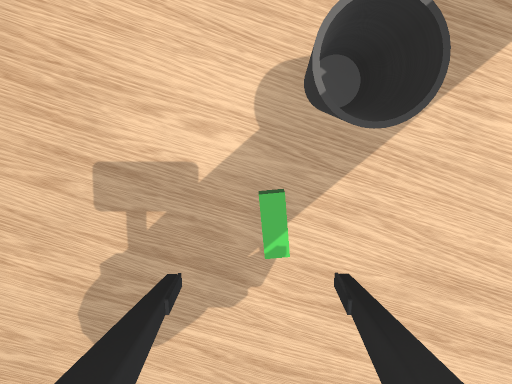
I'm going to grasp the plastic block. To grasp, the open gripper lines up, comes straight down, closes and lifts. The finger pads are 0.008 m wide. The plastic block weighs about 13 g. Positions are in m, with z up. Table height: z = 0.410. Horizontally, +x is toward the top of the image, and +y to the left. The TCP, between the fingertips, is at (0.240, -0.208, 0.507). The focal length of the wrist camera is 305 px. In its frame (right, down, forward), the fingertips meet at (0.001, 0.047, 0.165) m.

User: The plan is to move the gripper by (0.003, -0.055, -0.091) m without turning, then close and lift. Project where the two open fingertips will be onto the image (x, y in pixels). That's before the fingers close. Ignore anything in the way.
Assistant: (274, 221) and (374, 221)

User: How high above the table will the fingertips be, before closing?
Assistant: 0.006 m

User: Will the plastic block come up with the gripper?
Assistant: No

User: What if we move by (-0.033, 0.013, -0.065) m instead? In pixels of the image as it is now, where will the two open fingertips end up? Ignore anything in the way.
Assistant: (187, 275) and (293, 275)

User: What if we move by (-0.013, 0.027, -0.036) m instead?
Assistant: (155, 270) and (278, 270)

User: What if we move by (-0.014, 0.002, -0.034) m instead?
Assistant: (192, 272) and (316, 272)

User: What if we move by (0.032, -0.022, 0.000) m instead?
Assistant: (221, 223) and (380, 222)
